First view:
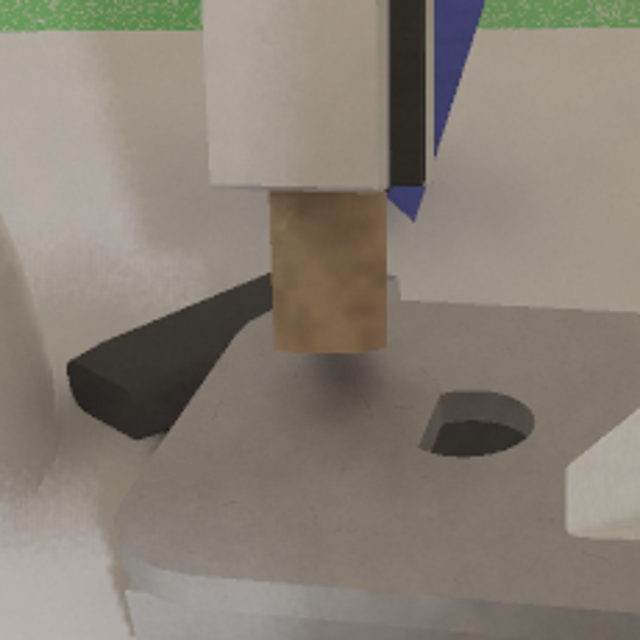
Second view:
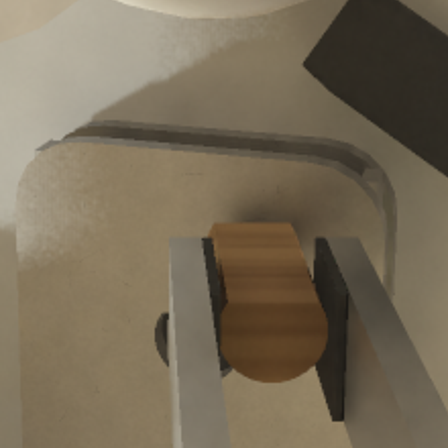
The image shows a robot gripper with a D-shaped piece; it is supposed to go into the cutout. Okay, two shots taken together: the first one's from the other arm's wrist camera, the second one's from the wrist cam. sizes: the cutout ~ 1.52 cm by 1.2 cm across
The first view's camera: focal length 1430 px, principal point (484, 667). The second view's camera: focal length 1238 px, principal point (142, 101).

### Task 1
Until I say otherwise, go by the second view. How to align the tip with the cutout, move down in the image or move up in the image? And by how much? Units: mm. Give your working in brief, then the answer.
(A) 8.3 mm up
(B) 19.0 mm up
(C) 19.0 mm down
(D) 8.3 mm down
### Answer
Tip at (251, 248), cutout at (197, 341)
Gap along the axis ≈ 3.5 mm
Pushed straight in, it lands at (256, 241)
Its miss has a component of 107.2 px up in the image
Scale that way ≈ 5.64 px/mm
Offset = 107.2 / 5.64 = 19.0 mm
Final answer: C

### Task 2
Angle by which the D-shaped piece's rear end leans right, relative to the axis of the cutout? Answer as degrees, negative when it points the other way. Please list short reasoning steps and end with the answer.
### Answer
Tip at (251, 248)
30 mm back along its center line: (270, 323)
If it were straight, that would be at (199, 321)
The difference has a component of 68.5 px right
At about 7.15 px/mm, that's 68.5 / 7.15 = 9.6 mm
Its rear end leans asin(9.6 / 30) = 19° that way, so its tip points left
Final answer: 19

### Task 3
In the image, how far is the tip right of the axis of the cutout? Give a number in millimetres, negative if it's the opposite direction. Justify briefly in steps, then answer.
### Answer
Tip at (251, 248), cutout at (197, 341)
Gap along the axis ≈ 3.5 mm
Pushed straight in, it lands at (256, 241)
Its miss has a component of 58.1 px right
Scale that way ≈ 5.89 px/mm
Offset = 58.1 / 5.89 = 9.9 mm
Final answer: 9.9
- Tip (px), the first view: (324, 344)
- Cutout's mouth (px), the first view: (467, 422)
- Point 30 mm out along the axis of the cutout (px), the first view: (457, 155)
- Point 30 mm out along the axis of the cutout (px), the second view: (140, 423)
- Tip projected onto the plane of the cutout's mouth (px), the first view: (327, 371)

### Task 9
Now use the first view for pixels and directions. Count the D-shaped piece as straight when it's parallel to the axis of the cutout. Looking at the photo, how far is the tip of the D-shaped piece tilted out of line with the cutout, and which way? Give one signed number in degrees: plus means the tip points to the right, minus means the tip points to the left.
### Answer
-4°

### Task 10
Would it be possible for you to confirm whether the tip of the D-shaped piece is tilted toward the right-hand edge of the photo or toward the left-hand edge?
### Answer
It is tilted toward the left-hand edge.
